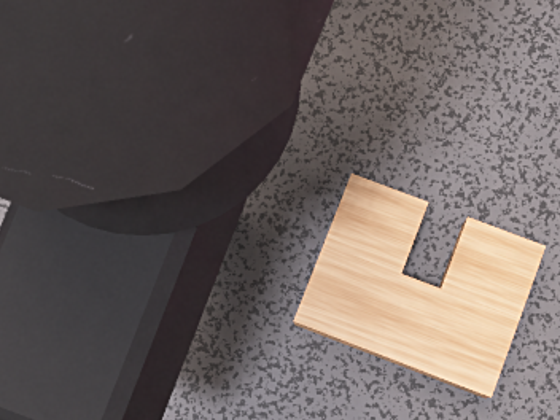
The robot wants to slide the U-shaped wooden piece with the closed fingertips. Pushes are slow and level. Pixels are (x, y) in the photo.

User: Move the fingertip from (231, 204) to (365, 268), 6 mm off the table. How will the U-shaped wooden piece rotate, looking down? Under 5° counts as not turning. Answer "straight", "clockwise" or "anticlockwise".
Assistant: straight
